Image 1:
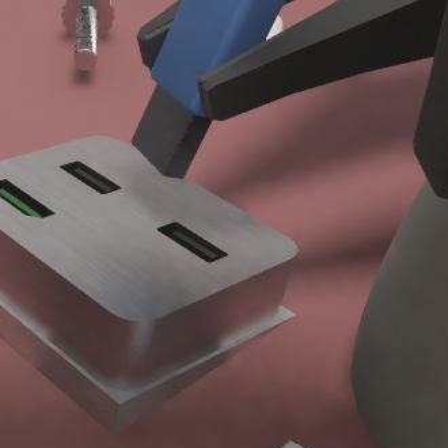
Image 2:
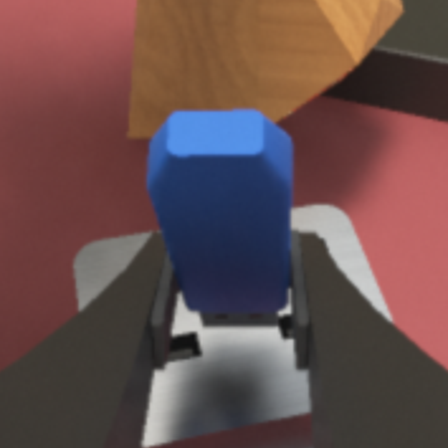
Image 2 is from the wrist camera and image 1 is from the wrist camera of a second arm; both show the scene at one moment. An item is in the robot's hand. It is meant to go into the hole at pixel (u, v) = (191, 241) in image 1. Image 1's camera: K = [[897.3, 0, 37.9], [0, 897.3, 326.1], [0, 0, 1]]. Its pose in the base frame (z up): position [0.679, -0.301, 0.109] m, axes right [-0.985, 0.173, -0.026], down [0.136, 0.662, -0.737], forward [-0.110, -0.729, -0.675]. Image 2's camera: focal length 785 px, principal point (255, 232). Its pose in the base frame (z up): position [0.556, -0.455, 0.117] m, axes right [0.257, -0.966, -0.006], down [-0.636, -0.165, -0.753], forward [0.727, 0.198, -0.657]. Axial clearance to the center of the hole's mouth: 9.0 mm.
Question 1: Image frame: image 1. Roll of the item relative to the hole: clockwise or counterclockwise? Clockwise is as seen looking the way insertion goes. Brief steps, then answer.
Across its leading end, its midline runs from (146, 159) to (166, 162)
Matched to the hole, that would run from (147, 160) to (164, 160)
So it's rolled about 14° clockwise
So: Clockwise
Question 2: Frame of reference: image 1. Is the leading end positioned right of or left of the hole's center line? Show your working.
Leading end at (156, 160), hole at (191, 241)
Gap along the axis ≈ 9.0 mm
Pushed straight in, it lands at (147, 206)
Its miss has a component of 50.5 px left
Scale that way ≈ 5.76 px/mm
Offset = 50.5 / 5.76 = 8.8 mm
So: Left
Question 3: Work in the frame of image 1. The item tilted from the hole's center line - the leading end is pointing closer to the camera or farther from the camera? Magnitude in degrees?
Closer, 7 deg
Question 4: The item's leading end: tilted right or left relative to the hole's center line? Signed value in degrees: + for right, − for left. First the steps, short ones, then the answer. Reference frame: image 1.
Leading end at (156, 160)
20 mm back along its center line: (207, 52)
If it were straight, that would be at (177, 47)
The difference has a component of 30.4 px right
At about 6.24 px/mm, that's 30.4 / 6.24 = 4.9 mm
Its rear end leans asin(4.9 / 20) = 14° that way, so its leading end points left
So: -14
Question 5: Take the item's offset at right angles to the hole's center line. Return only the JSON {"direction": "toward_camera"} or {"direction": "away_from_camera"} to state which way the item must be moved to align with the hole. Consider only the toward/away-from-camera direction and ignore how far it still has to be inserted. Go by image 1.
{"direction": "toward_camera"}
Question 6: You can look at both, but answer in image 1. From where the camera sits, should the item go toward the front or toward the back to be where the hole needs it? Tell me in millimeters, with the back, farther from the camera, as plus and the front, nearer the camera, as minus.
-9.3 mm
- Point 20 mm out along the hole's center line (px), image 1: (216, 133)
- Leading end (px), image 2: (240, 314)
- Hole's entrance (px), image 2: (162, 350)
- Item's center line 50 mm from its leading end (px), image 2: (218, 151)
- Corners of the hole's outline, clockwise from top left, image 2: (122, 344), (197, 330), (203, 356), (126, 370)
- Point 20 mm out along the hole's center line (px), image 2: (154, 277)
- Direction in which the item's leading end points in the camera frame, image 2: [0.03, 0.42, 0.91]
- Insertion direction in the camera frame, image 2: [-0.03, 0.65, 0.76]
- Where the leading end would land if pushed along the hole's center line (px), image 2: (239, 345)
